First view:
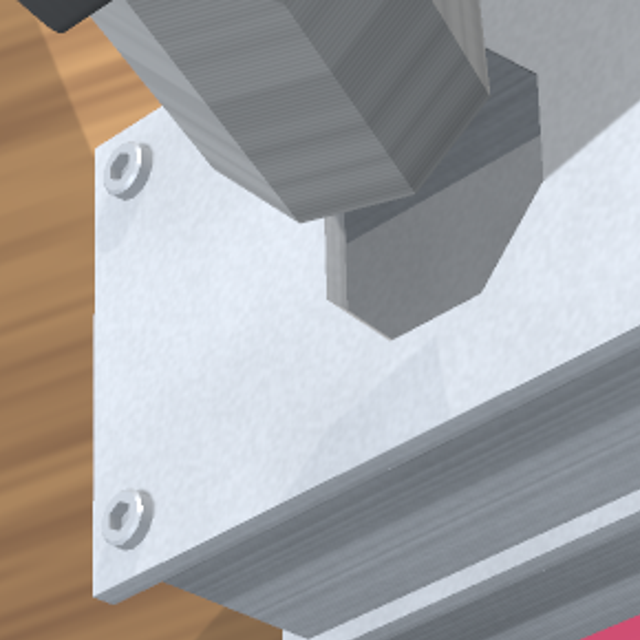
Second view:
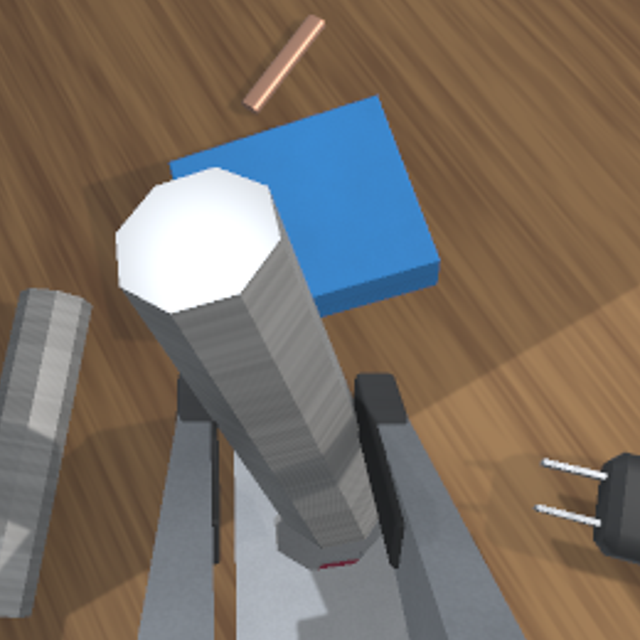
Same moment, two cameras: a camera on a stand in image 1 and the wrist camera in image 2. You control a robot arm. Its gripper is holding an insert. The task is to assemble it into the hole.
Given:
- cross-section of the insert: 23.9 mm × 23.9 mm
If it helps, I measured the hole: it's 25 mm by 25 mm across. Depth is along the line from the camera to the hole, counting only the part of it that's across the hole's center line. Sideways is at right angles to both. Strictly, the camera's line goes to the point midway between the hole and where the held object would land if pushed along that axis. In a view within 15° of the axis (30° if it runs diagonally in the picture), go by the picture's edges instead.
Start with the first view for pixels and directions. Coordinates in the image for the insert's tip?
(345, 80)

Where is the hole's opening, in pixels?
(429, 189)

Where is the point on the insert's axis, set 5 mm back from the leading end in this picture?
(323, 49)

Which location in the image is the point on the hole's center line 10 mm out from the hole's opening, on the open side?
(345, 141)

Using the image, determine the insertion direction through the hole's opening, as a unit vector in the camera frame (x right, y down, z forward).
[0.67, 0.25, 0.70]

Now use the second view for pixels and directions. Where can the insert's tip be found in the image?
(332, 492)

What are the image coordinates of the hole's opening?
(326, 525)

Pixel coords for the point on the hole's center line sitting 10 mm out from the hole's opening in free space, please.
(317, 494)

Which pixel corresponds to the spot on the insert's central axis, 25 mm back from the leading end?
(308, 449)

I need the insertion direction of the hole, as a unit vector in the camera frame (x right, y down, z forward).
[0.28, 0.87, 0.40]

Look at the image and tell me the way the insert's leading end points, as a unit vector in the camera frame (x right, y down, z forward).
[0.34, 0.59, 0.73]

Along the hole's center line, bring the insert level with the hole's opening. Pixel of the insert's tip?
(342, 531)

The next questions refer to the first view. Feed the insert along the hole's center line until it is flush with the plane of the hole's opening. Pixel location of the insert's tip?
(449, 141)

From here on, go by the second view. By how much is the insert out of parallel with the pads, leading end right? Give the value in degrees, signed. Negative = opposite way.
18

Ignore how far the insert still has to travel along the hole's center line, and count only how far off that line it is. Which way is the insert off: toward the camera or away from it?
Toward the camera, 2.8 mm.

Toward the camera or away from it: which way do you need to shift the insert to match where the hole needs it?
Away

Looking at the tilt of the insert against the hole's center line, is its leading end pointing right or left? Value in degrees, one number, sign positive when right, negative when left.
6

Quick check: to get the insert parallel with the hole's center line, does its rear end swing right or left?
right

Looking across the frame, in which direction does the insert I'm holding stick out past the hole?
To the right.

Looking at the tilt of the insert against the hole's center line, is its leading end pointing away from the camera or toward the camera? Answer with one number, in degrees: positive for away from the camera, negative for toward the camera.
24
